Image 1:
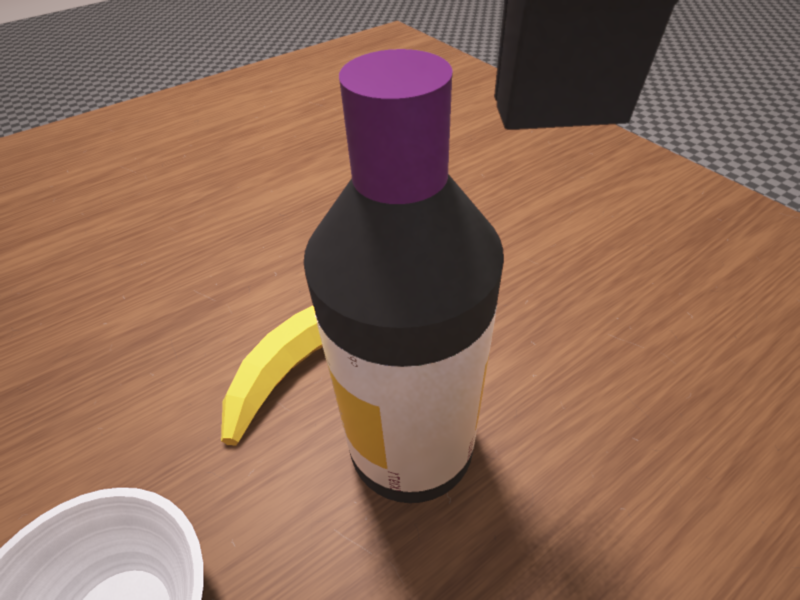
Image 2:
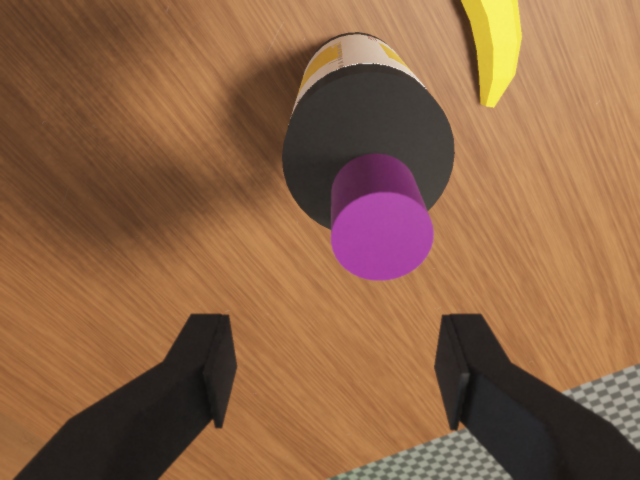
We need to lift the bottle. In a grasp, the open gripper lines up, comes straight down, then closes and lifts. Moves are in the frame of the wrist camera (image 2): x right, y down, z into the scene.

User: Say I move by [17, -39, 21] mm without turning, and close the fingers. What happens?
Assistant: It's held firmly, and lifts cleanly.

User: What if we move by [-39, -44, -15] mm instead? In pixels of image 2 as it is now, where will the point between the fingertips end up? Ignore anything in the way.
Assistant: [179, 177]

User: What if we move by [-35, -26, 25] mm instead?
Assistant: [227, 246]
